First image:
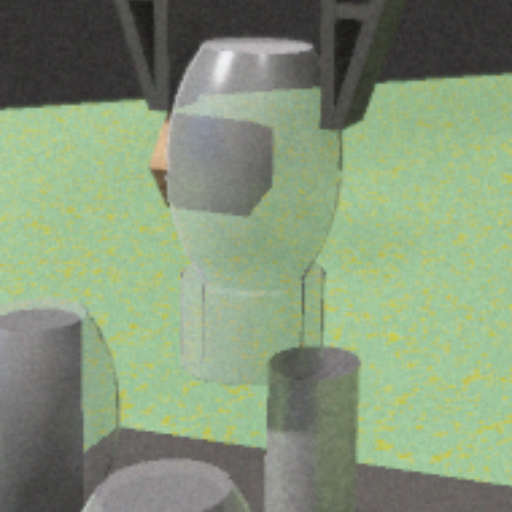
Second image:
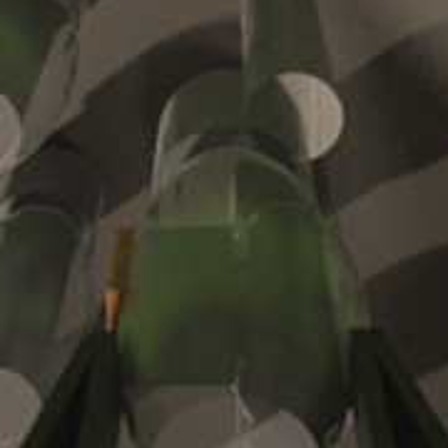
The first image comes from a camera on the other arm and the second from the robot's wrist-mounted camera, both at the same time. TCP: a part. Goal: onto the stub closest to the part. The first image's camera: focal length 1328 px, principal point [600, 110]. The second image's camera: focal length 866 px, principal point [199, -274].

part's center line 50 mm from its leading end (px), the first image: [257, 62]
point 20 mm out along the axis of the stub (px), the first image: [318, 247]
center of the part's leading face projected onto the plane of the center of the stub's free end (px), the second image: [232, 135]
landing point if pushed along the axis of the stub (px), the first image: [252, 360]
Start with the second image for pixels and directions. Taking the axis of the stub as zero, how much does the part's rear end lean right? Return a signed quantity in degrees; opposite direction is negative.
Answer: 0
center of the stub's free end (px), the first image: [314, 362]
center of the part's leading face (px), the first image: [252, 359]
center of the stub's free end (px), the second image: [294, 118]
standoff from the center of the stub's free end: 0.000 m
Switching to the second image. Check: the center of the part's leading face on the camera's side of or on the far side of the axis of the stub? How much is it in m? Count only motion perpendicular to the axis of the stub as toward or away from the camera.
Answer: far side, 0.002 m
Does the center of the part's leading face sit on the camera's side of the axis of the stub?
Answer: no
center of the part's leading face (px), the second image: [232, 135]
